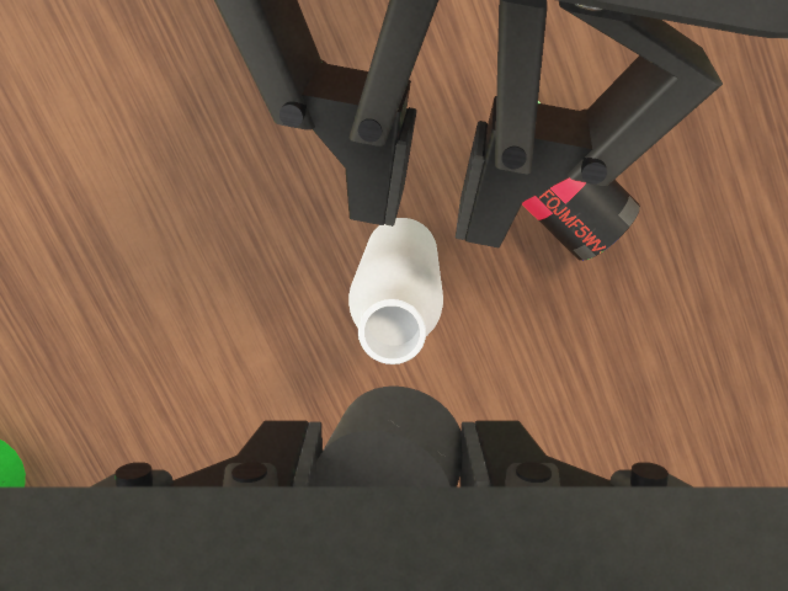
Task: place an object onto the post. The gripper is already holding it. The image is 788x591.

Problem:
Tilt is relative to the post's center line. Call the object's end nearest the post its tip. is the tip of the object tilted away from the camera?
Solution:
no
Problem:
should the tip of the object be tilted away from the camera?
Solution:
yes
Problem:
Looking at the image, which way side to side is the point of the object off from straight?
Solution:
Right
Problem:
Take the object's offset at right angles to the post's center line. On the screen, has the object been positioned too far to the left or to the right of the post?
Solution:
It has been positioned too far to the right.
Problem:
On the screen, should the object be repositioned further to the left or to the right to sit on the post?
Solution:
It should be repositioned further to the left.
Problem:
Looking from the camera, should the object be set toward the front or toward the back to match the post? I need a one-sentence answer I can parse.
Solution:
It should be set toward the front.
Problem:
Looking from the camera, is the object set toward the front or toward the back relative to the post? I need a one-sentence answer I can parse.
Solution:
It is set toward the back.
